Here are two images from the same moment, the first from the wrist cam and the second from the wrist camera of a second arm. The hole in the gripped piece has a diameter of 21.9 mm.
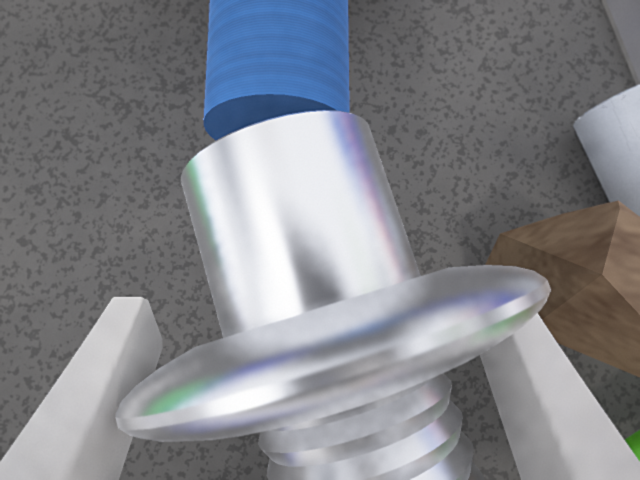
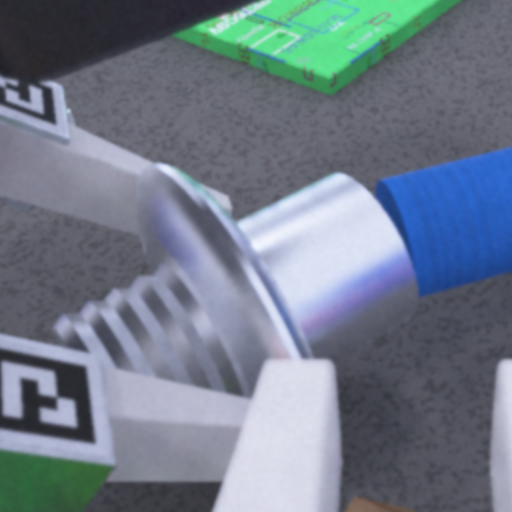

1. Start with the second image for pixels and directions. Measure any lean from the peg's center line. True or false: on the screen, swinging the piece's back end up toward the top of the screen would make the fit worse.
False
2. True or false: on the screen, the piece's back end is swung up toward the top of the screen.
False
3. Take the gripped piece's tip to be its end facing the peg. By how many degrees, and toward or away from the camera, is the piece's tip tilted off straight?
11.7 degrees, away from the camera.
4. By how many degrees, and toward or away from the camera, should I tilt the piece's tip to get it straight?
11.7 degrees, toward the camera.
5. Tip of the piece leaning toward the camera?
No
